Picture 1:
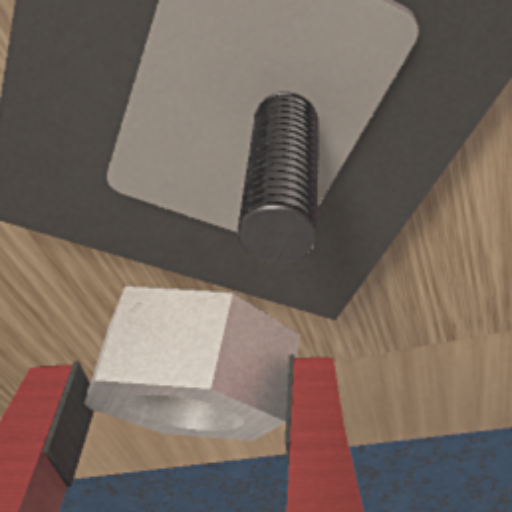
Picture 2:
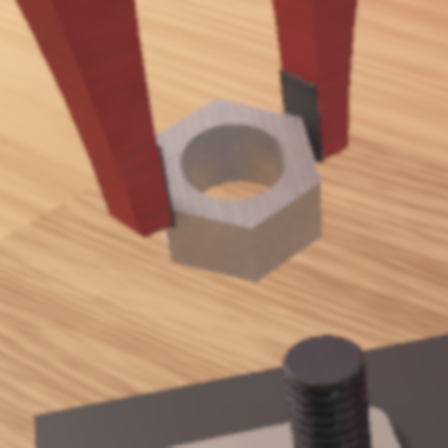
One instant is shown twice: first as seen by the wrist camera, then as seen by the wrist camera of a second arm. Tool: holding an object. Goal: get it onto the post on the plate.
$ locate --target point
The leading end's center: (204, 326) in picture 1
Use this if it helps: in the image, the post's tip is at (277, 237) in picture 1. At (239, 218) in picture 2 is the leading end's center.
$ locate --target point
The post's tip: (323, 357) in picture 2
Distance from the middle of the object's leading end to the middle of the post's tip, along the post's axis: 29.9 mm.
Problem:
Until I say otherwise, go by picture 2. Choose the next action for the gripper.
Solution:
Swing the object's back end 2° to the left and 18° away from the viewer, pivoting on its leading end. Move the object 11.8 mm to the right and 2.3 mm toward the viewer. Then slide it straight on.
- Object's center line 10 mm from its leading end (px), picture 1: (189, 389)
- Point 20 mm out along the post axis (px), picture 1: (270, 313)
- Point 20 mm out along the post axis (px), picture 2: (313, 266)
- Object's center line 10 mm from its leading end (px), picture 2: (235, 176)
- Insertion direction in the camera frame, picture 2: [0.02, 0.78, 0.63]
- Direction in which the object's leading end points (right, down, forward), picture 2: [-0.07, 0.55, 0.83]
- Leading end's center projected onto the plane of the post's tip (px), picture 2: (259, 357)
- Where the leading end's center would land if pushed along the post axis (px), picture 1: (227, 204)

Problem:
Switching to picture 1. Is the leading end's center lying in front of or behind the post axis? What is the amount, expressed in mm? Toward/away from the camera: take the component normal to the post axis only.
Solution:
In front, 6.5 mm
